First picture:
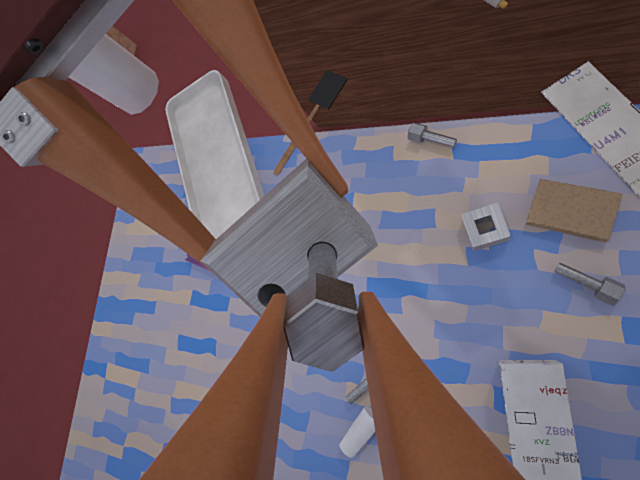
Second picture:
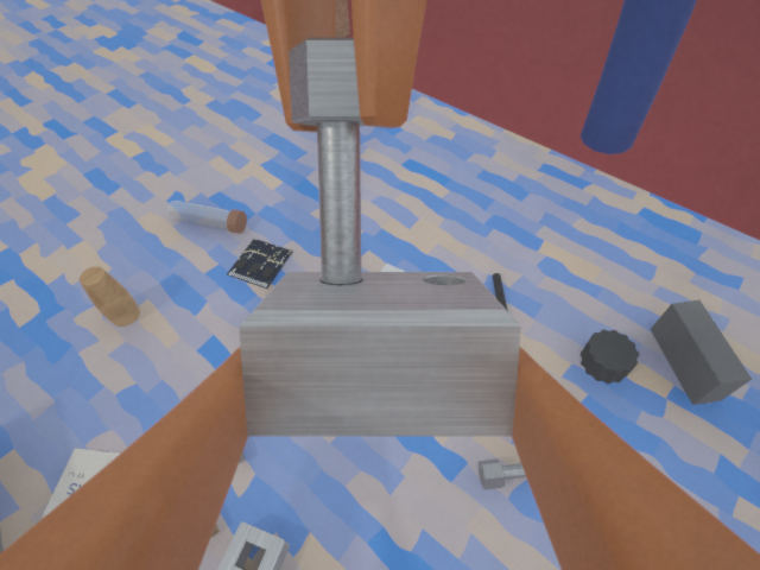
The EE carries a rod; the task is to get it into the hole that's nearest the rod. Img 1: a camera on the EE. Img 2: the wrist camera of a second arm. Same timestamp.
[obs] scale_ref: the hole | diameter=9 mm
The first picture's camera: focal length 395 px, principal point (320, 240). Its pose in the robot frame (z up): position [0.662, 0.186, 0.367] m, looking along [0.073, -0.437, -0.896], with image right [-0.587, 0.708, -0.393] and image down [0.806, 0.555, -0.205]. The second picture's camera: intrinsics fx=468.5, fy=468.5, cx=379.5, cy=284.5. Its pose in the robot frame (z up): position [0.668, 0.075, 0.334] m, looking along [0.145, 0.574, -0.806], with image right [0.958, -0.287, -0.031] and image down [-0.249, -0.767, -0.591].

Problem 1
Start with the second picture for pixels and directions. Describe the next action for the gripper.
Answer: It's lined up and straight, so guide it straight in.
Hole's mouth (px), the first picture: (322, 255)
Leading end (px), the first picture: (322, 255)
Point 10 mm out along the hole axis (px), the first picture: (322, 268)
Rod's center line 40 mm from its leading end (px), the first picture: (324, 325)
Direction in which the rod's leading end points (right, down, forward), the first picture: [0.00, -0.34, 0.94]
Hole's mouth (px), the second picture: (341, 279)
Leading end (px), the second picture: (341, 279)
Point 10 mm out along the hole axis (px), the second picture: (340, 232)
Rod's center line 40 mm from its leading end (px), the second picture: (337, 75)
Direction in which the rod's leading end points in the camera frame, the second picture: [0.00, 0.97, 0.24]
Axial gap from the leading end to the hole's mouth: 0.2 mm
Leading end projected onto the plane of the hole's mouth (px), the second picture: (341, 279)
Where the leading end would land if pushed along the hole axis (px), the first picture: (322, 255)
